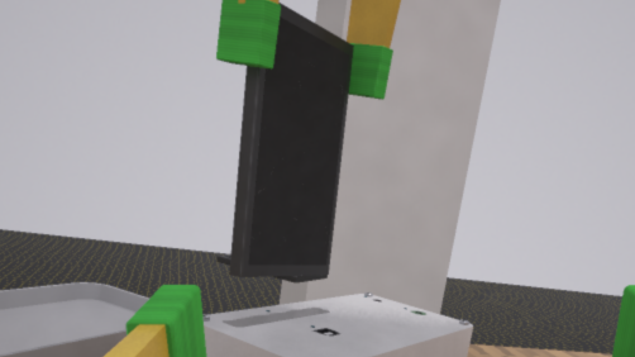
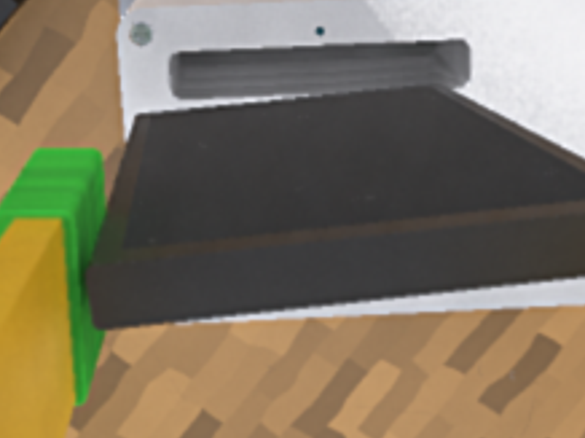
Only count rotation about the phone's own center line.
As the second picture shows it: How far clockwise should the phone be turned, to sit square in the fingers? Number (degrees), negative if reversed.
5.2

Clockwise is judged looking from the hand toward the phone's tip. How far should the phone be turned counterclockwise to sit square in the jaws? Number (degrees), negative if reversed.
-5.2

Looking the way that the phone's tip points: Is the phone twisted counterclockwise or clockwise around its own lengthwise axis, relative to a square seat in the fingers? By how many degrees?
counterclockwise, 5.2°

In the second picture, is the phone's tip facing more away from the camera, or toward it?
away
